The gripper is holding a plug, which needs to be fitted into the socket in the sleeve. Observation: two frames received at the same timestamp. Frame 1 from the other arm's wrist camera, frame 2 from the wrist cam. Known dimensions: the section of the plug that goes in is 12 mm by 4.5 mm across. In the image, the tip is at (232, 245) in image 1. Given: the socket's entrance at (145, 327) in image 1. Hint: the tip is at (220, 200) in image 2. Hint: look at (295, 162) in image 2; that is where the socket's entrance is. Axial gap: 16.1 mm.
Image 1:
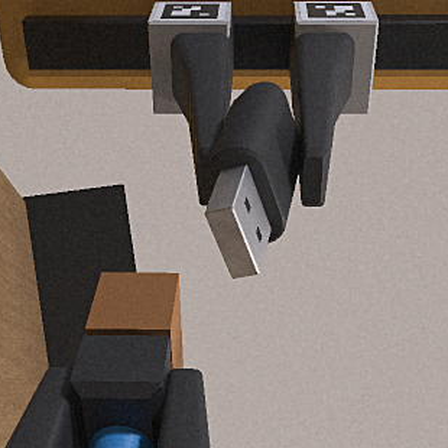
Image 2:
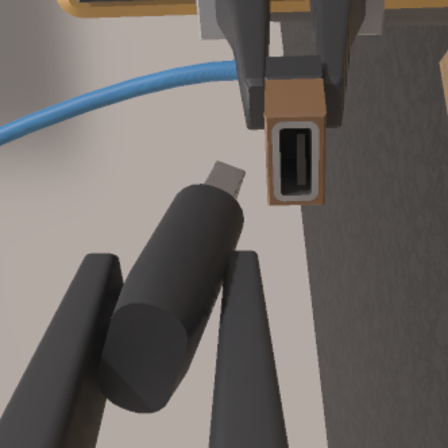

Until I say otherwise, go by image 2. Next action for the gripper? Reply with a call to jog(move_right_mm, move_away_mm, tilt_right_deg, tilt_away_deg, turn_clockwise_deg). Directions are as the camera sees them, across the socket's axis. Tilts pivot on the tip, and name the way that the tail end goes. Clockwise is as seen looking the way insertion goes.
jog(11.4, 2.8, 9, 6, -19)
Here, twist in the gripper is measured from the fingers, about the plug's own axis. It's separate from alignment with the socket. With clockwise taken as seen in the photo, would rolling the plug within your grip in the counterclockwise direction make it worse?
No
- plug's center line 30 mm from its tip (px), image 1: (264, 142)
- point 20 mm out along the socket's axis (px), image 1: (159, 253)
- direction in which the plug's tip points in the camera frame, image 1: [-0.19, 0.70, -0.69]
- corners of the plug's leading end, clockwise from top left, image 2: (216, 159), (246, 170), (223, 238), (195, 228)
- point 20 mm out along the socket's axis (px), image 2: (298, 234)
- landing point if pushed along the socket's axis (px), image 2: (226, 144)
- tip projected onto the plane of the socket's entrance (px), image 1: (229, 305)
